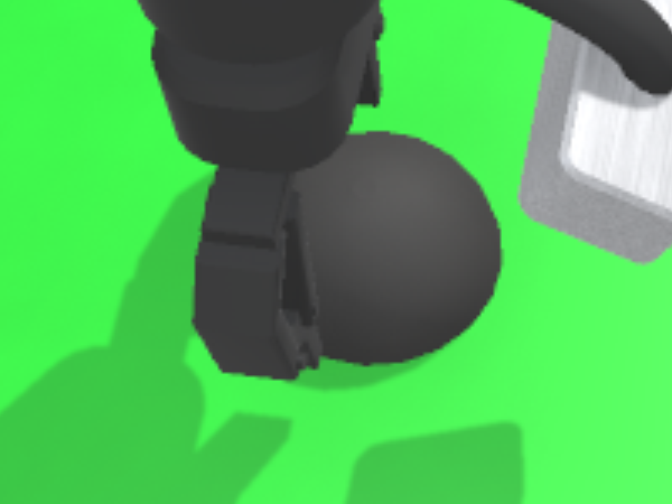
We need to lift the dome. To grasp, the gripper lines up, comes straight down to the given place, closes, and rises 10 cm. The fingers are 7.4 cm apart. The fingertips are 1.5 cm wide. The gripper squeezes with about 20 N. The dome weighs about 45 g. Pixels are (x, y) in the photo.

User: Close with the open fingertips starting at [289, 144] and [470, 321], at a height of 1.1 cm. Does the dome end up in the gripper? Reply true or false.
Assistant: true
